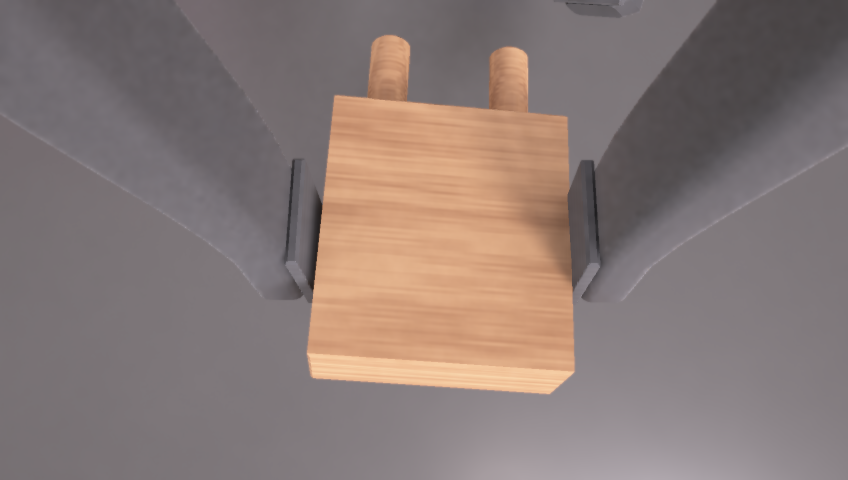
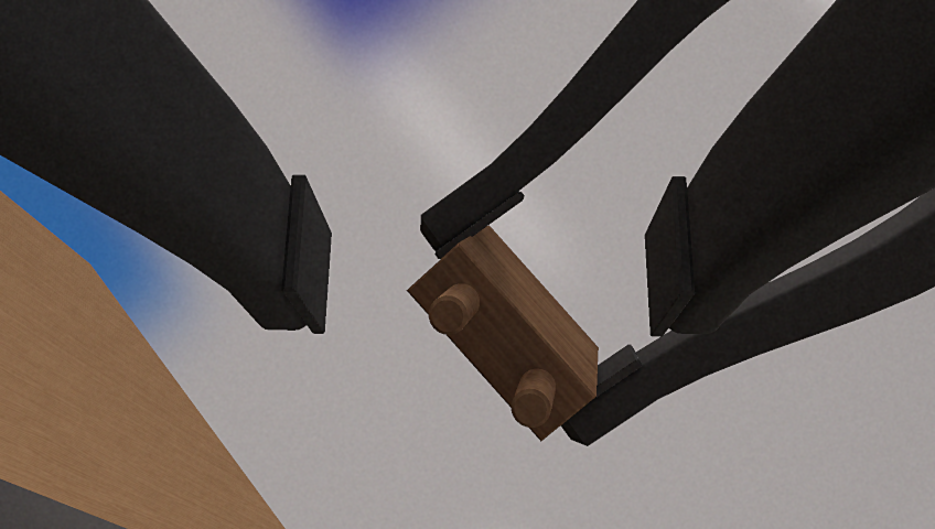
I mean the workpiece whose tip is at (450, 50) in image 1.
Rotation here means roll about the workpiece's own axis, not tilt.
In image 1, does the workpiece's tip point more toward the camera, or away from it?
Away

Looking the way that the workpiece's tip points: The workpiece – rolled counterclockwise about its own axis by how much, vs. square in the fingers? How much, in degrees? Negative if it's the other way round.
-6

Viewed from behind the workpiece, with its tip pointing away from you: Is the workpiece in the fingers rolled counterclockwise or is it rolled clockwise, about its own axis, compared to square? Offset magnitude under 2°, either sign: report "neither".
Clockwise
